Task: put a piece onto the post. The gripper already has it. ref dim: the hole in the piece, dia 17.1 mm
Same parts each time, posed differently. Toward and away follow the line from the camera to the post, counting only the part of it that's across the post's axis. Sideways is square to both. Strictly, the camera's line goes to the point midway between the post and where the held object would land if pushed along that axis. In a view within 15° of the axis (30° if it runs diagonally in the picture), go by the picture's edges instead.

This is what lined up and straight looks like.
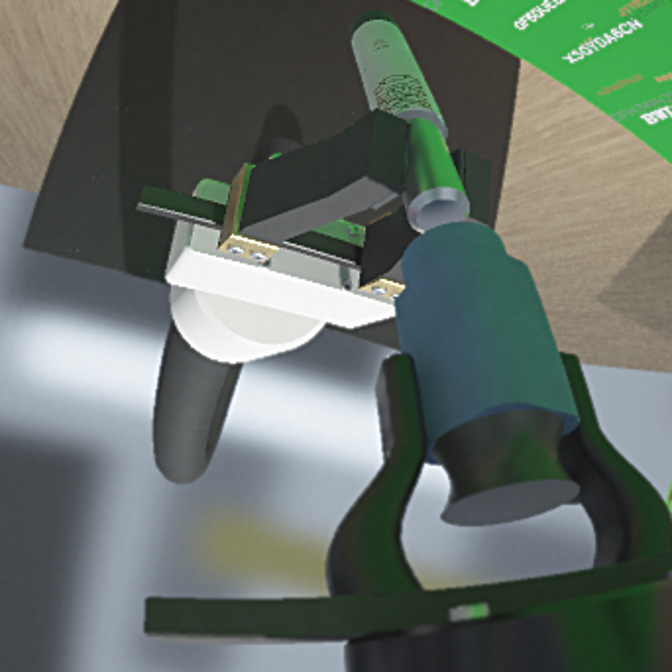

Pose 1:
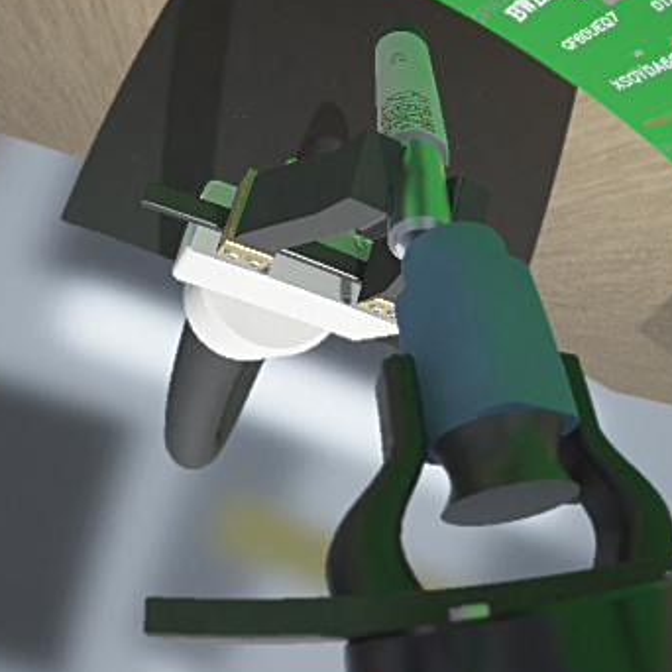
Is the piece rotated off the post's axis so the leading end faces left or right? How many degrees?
left, 7°
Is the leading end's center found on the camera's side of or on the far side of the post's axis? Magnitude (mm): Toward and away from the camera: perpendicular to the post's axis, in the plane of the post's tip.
camera's side, 0.5 mm
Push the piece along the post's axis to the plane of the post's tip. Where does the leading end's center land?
(451, 243)

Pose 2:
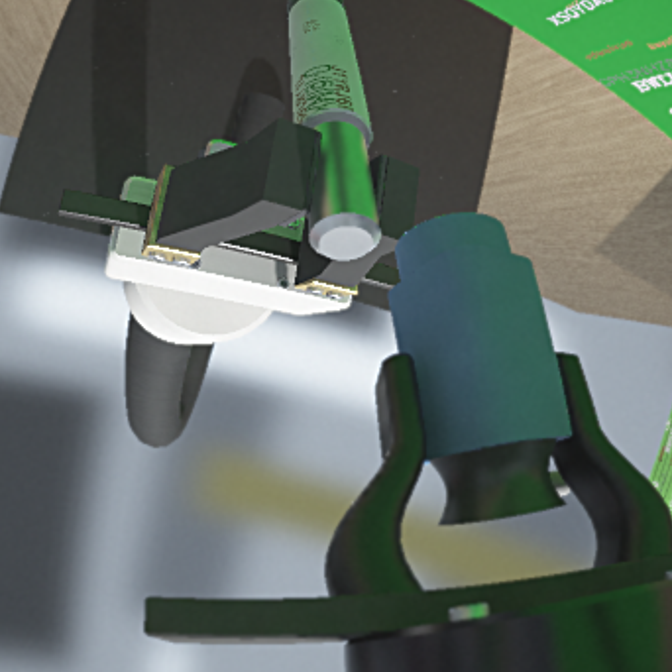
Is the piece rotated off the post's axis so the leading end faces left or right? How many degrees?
left, 2°
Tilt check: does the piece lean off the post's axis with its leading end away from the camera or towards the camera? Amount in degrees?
towards, 11°
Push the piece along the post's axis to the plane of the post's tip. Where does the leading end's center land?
(447, 230)

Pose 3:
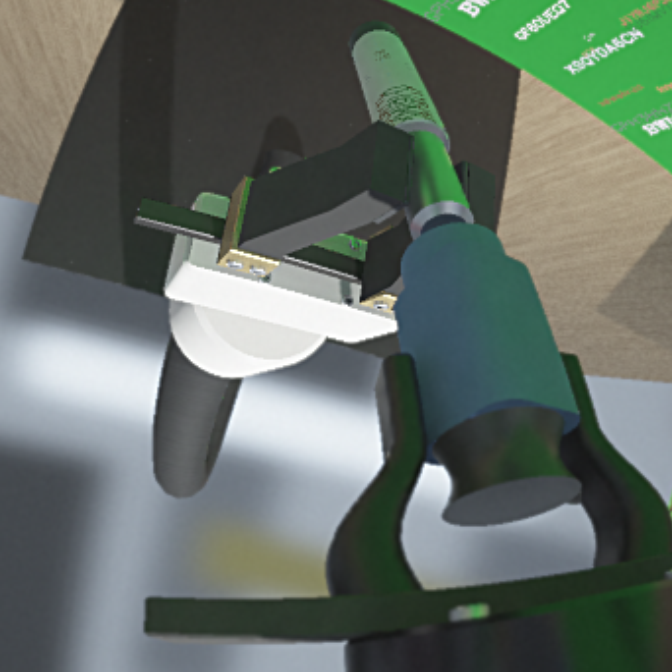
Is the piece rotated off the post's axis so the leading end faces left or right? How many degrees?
0°
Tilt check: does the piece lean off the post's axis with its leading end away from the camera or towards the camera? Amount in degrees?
0°
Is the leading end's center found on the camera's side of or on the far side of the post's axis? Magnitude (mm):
far side, 0.4 mm
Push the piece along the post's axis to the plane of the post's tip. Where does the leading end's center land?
(443, 233)

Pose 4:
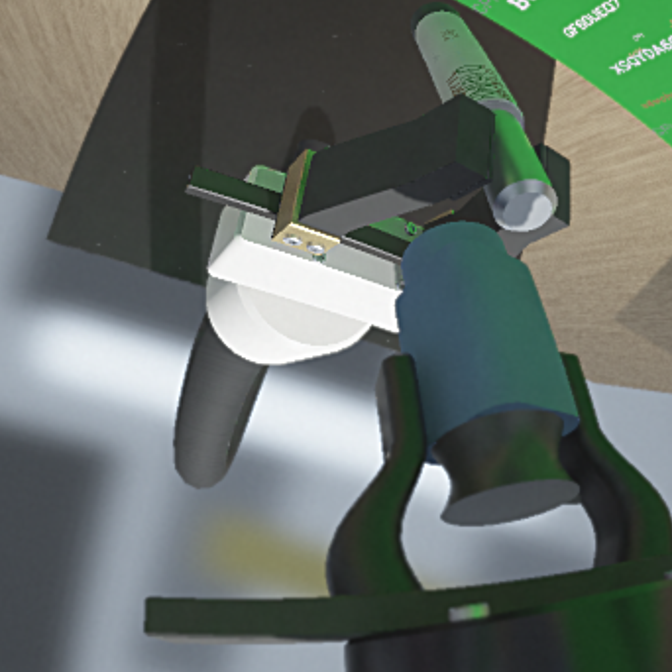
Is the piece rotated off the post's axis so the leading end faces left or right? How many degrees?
left, 2°
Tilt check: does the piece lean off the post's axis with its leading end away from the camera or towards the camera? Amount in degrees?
towards, 2°
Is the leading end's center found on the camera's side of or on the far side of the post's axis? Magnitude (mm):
far side, 1.1 mm
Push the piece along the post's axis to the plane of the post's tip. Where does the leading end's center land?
(448, 239)

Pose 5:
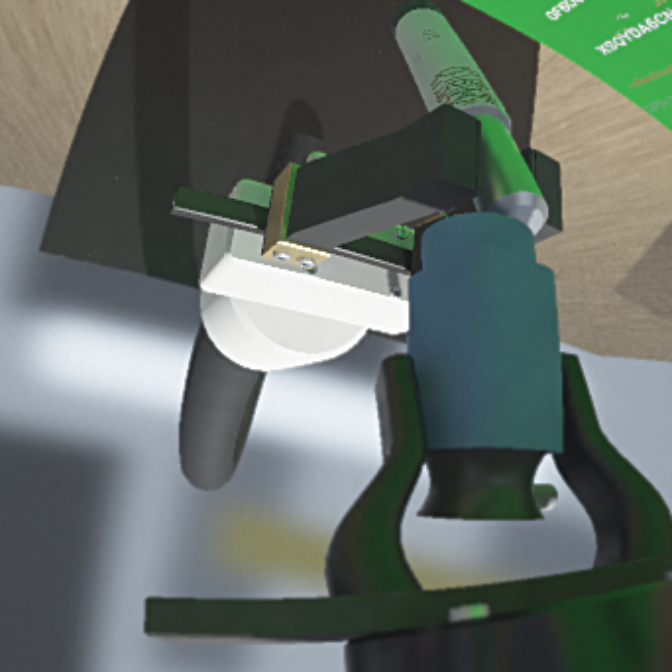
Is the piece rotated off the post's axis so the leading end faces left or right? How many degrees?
right, 14°
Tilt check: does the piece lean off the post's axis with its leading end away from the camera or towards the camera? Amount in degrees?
towards, 14°
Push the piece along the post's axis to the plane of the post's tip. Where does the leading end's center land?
(472, 223)

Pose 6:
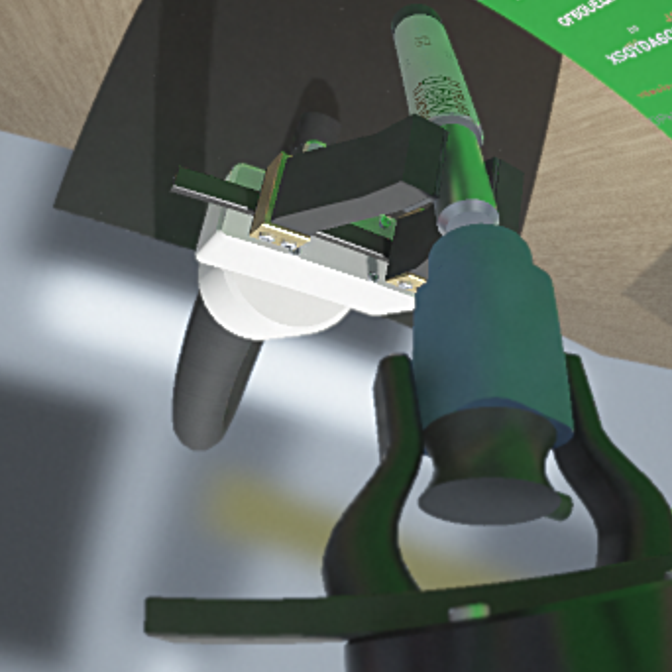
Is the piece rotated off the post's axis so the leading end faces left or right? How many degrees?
right, 4°
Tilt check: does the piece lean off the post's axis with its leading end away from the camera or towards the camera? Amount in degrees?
away, 6°
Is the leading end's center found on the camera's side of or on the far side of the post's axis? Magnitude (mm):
camera's side, 2.4 mm
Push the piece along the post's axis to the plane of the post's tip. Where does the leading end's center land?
(471, 220)

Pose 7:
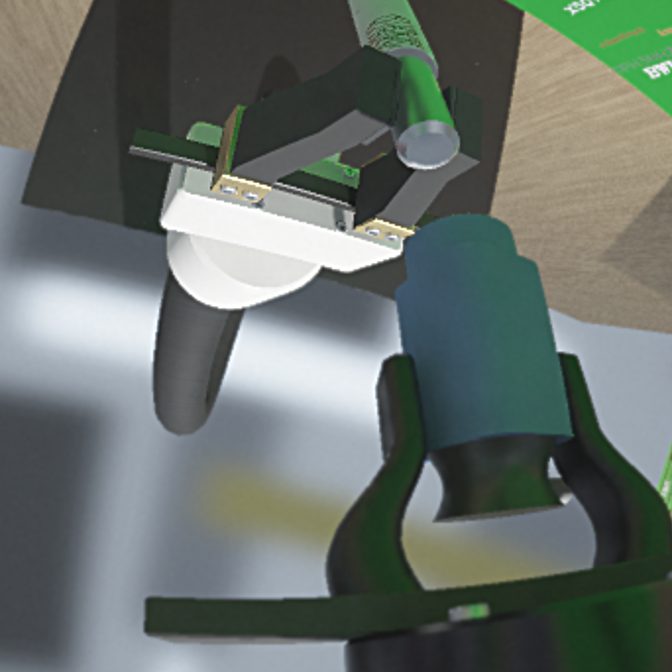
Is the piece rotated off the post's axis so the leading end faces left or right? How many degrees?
right, 3°
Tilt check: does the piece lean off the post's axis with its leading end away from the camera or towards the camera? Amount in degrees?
towards, 7°
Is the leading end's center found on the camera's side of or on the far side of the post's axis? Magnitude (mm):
far side, 4.3 mm
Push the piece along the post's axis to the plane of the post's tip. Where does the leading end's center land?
(435, 163)
